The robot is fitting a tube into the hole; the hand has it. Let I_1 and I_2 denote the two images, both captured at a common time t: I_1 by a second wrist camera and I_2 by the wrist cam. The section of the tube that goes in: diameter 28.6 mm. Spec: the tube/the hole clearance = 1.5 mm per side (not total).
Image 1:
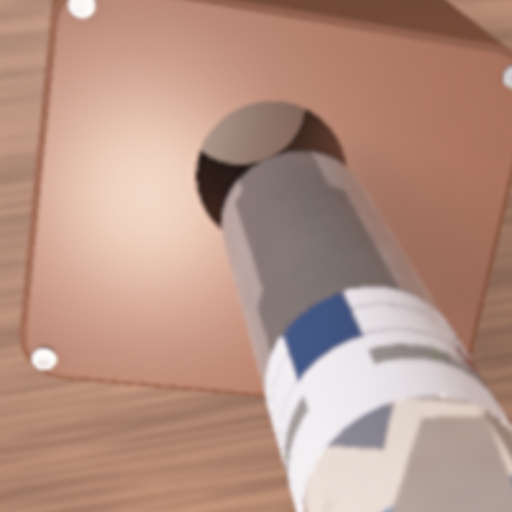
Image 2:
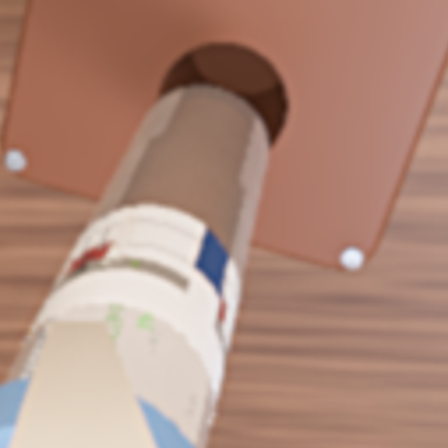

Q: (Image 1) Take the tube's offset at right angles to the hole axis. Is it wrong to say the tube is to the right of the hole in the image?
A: No
